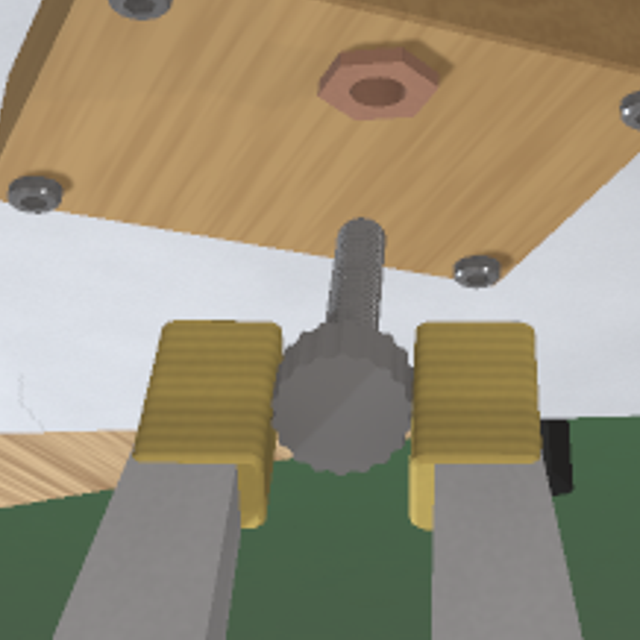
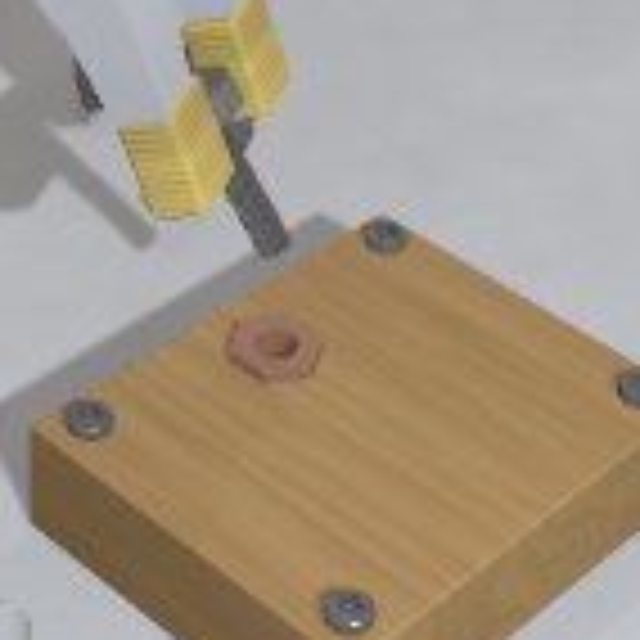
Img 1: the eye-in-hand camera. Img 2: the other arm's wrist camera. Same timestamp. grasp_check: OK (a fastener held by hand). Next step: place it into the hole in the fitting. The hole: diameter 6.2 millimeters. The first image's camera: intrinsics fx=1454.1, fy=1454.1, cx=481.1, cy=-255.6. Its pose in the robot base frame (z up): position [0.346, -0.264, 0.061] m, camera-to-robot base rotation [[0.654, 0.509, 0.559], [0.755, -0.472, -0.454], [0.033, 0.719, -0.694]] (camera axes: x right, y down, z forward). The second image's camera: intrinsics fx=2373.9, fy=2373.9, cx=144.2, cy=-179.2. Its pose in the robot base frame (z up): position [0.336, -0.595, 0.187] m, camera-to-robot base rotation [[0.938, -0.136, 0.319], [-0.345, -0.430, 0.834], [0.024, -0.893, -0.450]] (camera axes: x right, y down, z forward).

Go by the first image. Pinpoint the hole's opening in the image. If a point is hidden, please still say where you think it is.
(378, 92)

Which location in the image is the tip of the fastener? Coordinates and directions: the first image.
(361, 237)

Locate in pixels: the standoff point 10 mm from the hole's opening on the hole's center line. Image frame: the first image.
(376, 177)

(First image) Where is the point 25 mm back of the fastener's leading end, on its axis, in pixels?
(342, 412)

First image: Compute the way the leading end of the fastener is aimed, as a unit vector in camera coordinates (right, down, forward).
[-0.01, -0.26, 0.97]

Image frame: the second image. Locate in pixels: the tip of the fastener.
(276, 248)

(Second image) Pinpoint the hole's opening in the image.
(276, 343)

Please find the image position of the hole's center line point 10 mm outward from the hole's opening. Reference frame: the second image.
(279, 284)

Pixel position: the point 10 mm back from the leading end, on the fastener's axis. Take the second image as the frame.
(241, 187)

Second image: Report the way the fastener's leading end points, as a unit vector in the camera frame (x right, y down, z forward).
[0.47, 0.85, 0.24]

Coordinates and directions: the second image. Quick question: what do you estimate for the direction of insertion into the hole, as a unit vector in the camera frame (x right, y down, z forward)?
[-0.02, 0.89, 0.45]

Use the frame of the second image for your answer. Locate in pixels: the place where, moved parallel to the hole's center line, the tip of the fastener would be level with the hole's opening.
(270, 349)

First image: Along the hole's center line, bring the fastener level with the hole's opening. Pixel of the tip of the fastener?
(365, 90)

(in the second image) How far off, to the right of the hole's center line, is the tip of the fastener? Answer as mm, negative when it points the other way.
-0.8

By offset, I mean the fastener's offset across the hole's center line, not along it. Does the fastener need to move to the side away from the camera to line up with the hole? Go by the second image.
Yes

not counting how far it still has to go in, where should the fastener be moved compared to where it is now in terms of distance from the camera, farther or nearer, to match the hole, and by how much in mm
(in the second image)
farther, 1.2 mm

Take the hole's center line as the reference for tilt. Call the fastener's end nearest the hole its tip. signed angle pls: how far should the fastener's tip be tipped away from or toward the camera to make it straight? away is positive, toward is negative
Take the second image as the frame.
+8.3°

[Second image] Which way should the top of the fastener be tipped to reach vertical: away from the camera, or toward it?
toward
